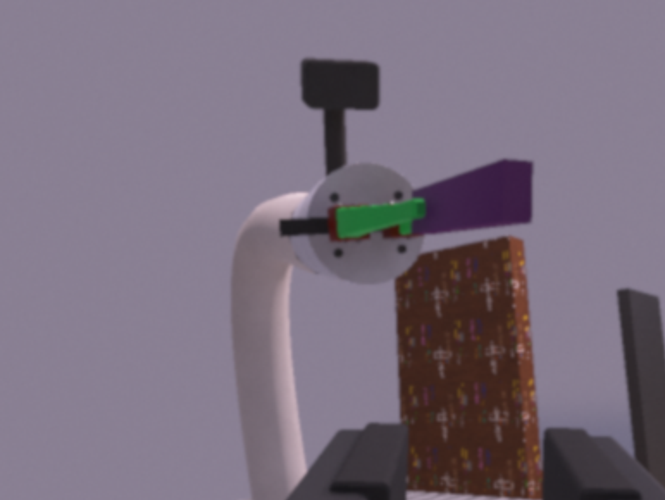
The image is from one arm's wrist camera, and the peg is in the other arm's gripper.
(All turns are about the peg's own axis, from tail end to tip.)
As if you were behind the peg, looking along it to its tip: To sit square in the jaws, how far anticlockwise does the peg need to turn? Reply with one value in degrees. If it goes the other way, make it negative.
-5
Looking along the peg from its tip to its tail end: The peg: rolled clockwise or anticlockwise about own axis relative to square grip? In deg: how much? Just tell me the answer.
5° clockwise
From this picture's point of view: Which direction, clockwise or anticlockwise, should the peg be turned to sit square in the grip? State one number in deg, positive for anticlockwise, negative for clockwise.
5
